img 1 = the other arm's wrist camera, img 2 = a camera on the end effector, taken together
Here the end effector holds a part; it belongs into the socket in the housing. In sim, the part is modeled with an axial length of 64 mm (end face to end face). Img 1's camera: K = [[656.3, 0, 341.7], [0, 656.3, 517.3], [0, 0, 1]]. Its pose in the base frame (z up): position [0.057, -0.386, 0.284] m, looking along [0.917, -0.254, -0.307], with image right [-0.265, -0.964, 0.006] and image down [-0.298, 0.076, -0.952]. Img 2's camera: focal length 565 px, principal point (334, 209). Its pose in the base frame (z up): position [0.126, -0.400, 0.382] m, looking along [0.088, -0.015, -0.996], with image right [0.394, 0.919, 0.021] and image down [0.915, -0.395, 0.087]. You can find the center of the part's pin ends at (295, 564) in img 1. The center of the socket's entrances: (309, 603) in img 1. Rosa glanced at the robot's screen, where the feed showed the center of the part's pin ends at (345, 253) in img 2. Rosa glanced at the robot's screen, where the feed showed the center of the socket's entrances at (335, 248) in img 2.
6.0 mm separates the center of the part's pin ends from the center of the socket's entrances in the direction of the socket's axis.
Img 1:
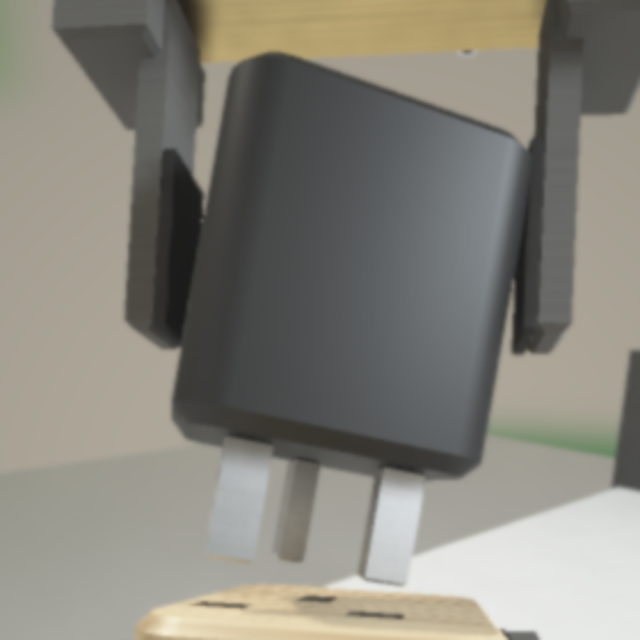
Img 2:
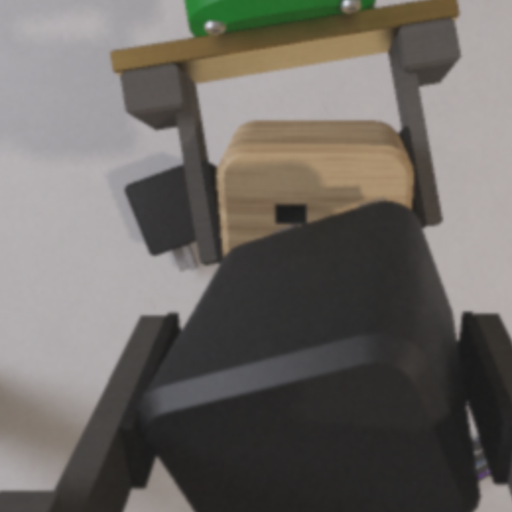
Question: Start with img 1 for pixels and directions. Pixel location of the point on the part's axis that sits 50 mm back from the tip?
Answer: (351, 243)
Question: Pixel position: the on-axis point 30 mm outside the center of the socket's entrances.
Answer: (319, 410)
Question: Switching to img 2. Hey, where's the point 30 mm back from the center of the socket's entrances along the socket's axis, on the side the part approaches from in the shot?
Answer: (338, 317)
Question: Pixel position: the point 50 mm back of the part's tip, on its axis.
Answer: (318, 401)
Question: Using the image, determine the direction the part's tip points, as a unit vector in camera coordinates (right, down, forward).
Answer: [0.10, -0.41, 0.91]
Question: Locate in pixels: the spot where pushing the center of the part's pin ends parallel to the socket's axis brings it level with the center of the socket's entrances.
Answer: (344, 242)
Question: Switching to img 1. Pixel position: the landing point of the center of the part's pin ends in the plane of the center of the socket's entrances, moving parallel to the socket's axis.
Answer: (293, 603)
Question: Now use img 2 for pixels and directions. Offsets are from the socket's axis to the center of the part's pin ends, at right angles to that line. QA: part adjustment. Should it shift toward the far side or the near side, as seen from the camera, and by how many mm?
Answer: Far side, 1.5 mm
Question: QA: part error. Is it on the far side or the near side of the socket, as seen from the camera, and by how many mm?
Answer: Near side, 1.5 mm
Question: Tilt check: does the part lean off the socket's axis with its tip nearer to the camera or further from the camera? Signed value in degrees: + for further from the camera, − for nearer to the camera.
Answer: 1
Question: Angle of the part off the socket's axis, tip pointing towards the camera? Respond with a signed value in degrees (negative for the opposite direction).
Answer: -1
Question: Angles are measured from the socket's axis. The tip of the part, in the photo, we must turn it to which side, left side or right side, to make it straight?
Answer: left
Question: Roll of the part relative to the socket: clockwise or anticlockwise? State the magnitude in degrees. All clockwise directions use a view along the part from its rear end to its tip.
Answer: Anticlockwise, 22°
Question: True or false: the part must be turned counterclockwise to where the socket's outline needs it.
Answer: False
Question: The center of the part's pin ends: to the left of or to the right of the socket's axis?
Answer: Right
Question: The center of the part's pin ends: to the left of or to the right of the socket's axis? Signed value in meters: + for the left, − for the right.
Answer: -0.0024
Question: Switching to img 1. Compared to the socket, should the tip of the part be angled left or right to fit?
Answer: Right.
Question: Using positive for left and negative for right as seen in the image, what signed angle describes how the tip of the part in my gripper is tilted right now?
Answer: 7°
